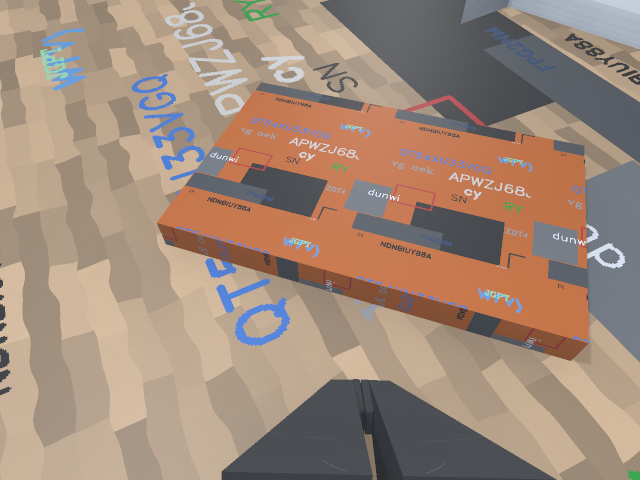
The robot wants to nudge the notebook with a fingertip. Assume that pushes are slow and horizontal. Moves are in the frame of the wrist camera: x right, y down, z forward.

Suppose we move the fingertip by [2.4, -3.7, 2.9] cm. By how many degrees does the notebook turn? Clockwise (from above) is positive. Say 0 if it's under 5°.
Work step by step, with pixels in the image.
The push goes from [359, 389] to [418, 260].
In the image, it goes mostly up.
The center of mass is at [383, 192].
The push's line passes right of the center of mass.
Pushing up, right of the center of mass, turns it counterclockwise.
Answer: -12
